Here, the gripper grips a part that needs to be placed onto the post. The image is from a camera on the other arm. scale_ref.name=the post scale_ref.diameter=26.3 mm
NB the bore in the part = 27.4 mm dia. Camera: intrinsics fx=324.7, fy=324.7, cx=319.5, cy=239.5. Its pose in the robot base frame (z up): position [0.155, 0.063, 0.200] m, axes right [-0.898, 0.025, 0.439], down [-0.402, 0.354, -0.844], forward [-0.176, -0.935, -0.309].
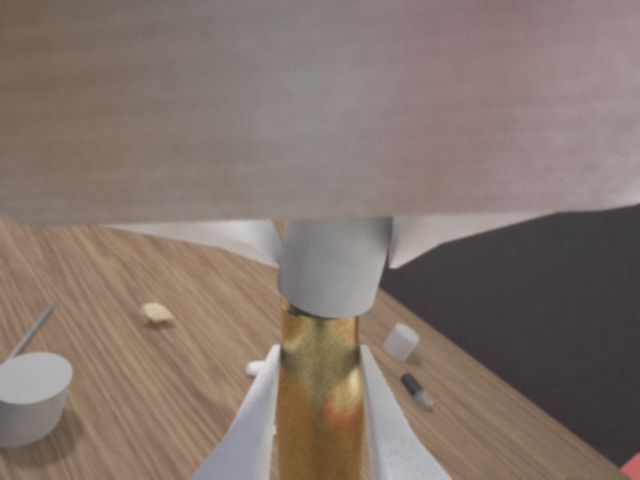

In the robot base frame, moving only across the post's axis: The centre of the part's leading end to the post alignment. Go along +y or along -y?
-y
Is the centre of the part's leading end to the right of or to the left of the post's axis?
right
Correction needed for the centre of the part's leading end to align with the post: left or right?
left
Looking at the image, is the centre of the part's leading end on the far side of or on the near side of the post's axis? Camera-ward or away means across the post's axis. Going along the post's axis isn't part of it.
near side
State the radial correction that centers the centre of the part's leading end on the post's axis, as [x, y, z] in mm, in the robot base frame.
[1.5, -1.9, -0.7]
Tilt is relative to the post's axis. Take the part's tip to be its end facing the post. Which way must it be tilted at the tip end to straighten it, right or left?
right
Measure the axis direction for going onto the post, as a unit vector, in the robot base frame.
[-0.44, 0.00, -0.90]
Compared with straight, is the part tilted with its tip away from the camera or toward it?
It's tilted with its tip away from the camera.
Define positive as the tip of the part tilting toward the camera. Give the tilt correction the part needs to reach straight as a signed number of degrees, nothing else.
1.8
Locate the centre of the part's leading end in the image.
x=325, y=288
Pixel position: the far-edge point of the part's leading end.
x=325, y=266
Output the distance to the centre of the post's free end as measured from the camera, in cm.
10.8 cm
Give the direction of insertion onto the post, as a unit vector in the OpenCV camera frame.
[0.00, 0.94, 0.35]
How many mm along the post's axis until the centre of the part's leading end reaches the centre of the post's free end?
3.9 mm
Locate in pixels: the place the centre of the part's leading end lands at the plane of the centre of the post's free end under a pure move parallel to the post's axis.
x=325, y=299
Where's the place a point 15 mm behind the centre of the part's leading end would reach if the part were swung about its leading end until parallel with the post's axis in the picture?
x=325, y=244
